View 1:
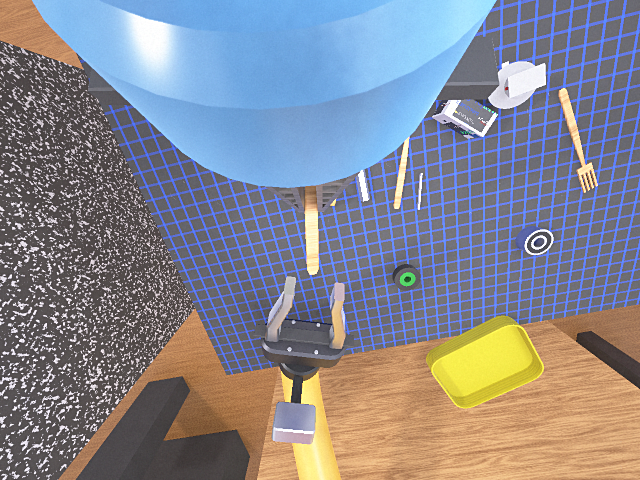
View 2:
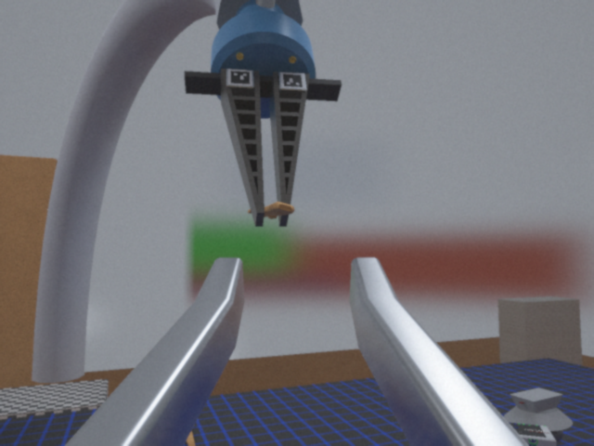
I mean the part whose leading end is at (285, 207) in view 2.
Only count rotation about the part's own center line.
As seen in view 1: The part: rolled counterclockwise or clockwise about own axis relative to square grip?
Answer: counterclockwise

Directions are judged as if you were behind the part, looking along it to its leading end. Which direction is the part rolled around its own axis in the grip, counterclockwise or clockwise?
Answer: counterclockwise

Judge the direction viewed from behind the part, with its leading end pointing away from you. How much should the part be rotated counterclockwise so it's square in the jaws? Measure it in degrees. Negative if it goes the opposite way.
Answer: -14

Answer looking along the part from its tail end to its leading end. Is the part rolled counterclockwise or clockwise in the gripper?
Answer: counterclockwise
